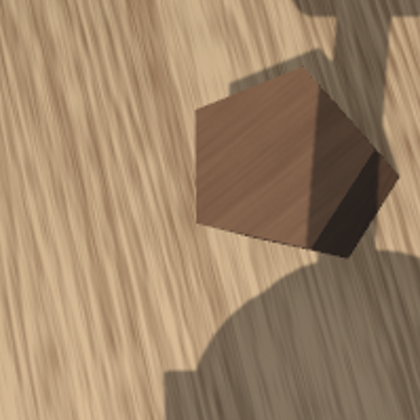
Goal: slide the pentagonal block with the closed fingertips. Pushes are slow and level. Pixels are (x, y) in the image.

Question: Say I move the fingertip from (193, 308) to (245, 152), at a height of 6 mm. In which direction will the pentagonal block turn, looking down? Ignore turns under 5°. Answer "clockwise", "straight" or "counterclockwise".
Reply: clockwise
